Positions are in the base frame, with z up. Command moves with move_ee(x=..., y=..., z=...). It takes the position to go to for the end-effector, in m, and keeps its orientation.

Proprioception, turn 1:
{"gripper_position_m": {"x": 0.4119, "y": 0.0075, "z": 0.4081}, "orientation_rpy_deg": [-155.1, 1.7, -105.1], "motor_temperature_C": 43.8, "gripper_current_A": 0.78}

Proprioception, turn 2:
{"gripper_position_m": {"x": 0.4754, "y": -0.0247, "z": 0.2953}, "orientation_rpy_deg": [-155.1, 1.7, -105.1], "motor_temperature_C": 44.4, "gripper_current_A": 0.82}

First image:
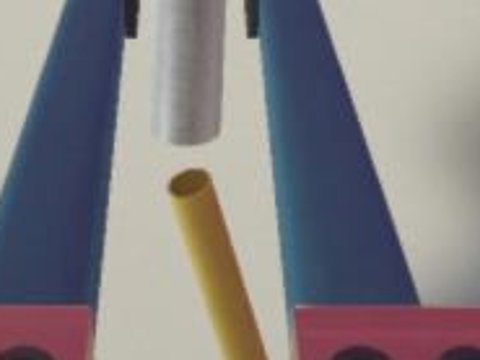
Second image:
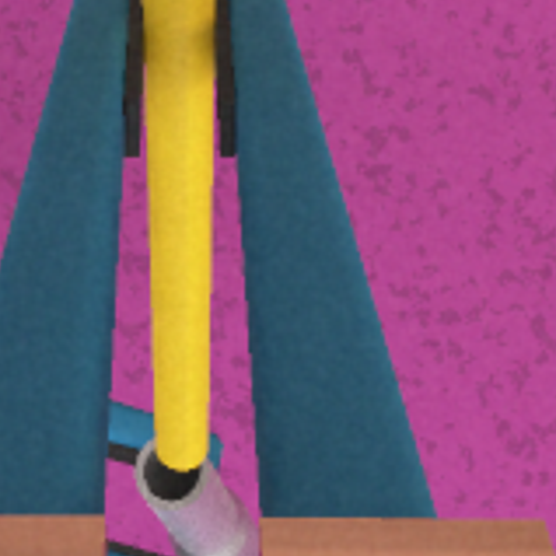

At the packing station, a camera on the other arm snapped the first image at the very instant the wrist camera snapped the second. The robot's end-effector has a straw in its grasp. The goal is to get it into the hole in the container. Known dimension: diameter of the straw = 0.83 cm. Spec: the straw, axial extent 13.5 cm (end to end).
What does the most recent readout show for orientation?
[-155.1, 1.7, -105.1]

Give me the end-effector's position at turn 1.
{"x": 0.4119, "y": 0.0075, "z": 0.4081}
